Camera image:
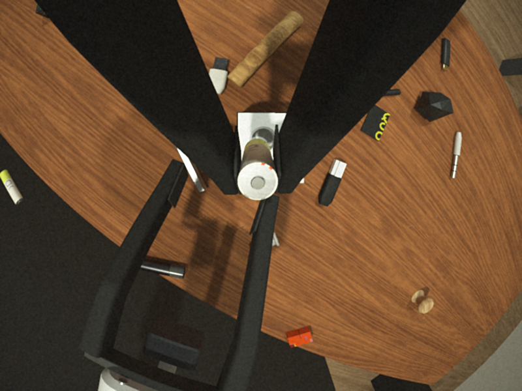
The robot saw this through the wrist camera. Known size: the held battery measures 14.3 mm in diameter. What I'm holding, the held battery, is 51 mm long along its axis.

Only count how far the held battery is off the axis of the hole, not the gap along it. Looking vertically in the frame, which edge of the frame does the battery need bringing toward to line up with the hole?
The top edge

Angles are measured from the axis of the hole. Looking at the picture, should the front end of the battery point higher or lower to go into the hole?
lower

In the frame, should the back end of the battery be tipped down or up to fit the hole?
up
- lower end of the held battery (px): (257,151)
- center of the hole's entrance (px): (263,140)
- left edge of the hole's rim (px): (251,140)
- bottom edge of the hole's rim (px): (263,152)
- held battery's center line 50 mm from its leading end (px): (257,182)
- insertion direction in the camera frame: [-0.05, -0.26, 0.96]
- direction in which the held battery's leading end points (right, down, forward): [-0.01, -0.38, 0.93]
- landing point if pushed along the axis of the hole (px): (255,146)
